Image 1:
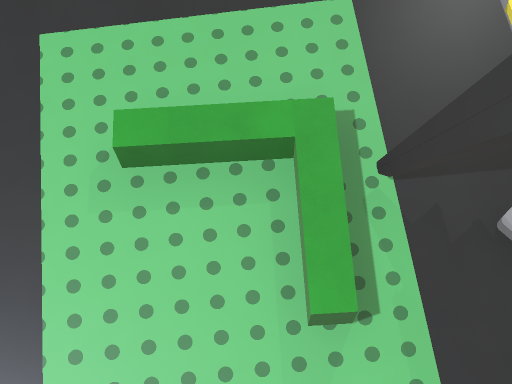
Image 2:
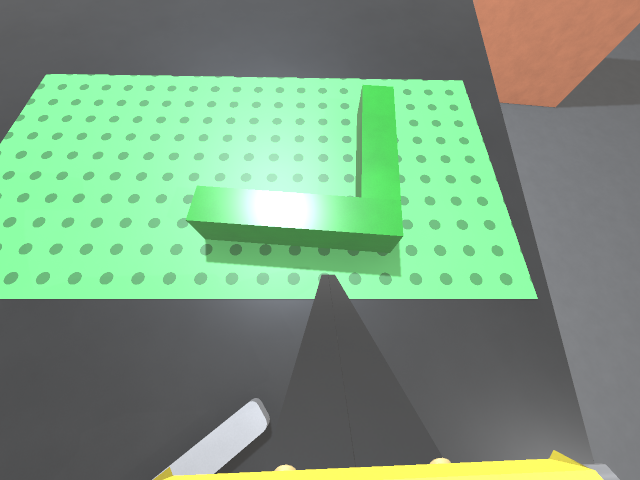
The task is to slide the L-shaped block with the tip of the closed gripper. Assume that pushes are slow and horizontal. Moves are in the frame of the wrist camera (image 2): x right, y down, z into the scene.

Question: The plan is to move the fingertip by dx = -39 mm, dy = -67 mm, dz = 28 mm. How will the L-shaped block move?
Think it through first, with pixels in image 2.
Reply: The push goes from (328, 280) to (279, 192).
In image 2, it goes mostly up.
The center of mass is at (335, 186).
The push's line passes left of the center of mass.
Pushing up, left of the center of mass, turns it clockwise.
Answer: It slides, and turns clockwise by about 25° (seen from above).

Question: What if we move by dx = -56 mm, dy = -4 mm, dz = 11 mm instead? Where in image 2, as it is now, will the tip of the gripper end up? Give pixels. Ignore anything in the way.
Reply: (252, 273)

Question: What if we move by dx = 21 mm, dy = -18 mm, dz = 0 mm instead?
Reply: (357, 254)

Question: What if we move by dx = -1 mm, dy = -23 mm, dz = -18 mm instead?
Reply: (327, 248)
